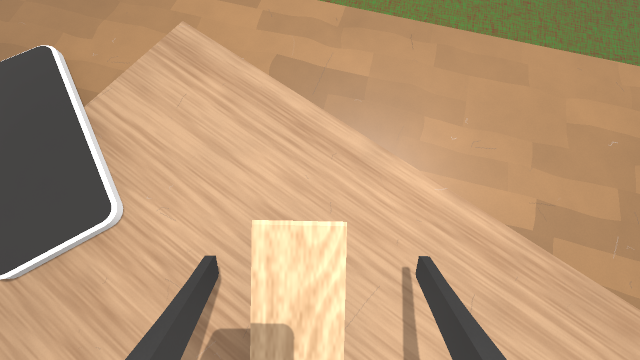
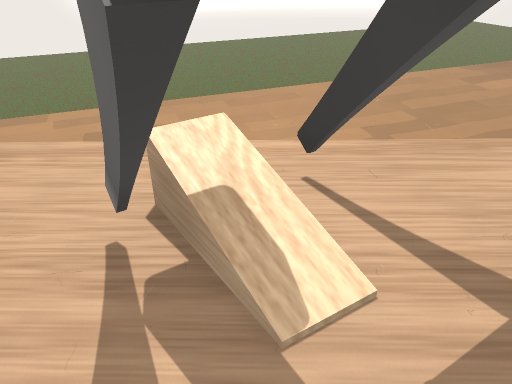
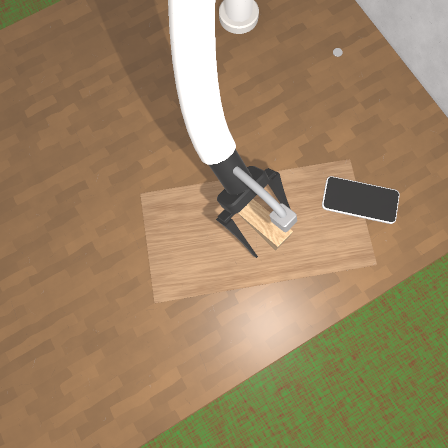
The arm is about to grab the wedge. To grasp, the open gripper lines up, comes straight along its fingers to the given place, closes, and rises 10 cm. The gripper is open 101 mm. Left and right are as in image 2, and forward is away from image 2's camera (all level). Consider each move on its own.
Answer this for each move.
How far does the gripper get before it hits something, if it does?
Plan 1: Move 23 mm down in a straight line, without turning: About 17 mm
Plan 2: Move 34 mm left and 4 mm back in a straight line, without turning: All the way
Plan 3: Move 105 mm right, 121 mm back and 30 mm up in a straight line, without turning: All the way
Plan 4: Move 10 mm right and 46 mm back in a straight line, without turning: All the way
